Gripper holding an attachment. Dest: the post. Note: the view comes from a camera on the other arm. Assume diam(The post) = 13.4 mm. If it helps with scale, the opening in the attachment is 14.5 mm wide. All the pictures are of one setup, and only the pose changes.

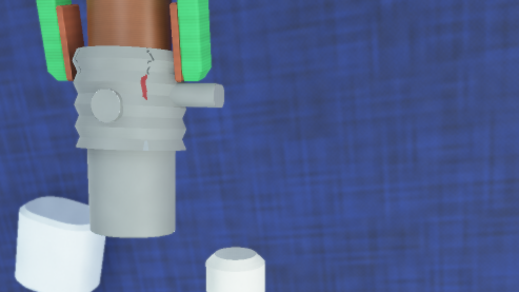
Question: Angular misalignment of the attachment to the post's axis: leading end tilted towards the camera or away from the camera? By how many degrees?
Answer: towards, 6°
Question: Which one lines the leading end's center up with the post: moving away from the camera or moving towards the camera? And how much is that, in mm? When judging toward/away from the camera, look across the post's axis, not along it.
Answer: towards, 9 mm
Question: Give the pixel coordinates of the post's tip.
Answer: [235, 253]

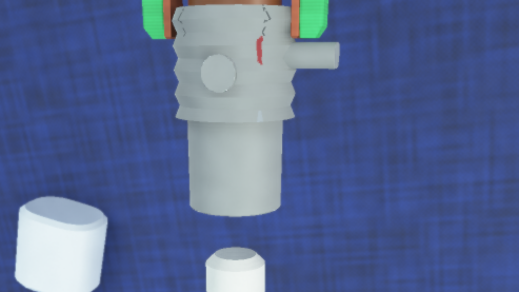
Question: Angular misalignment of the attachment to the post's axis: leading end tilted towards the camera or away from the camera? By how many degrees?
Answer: 0°
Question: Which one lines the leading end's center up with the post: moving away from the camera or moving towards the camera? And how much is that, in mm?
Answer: 0 mm
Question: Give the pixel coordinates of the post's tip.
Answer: [235, 253]
